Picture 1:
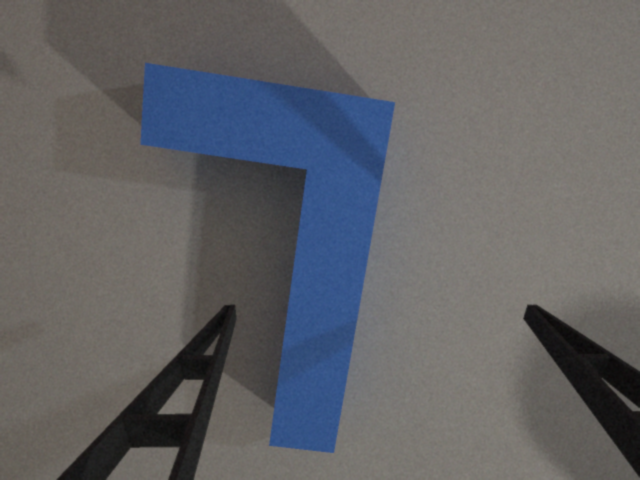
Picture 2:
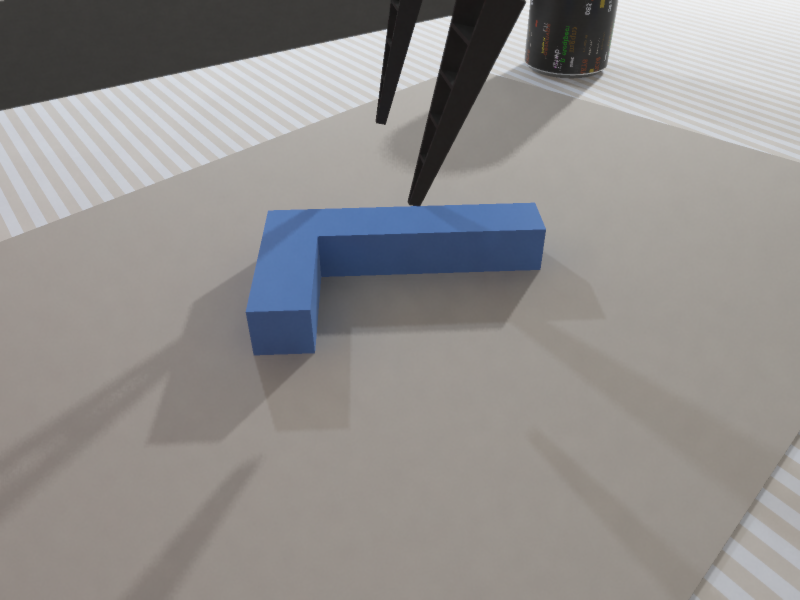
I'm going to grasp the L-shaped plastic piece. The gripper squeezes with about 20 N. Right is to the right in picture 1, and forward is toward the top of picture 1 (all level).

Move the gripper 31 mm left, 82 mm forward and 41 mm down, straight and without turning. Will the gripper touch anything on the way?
Yes

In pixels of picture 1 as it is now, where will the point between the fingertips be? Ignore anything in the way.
(288, 70)

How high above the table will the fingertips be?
11 mm
